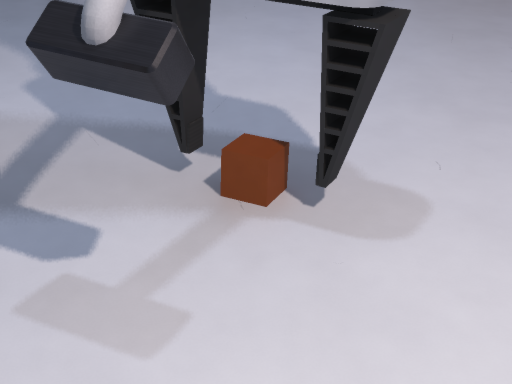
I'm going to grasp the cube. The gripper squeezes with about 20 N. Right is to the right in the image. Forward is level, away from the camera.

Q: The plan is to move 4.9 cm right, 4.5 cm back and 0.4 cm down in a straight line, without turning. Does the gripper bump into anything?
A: Yes.
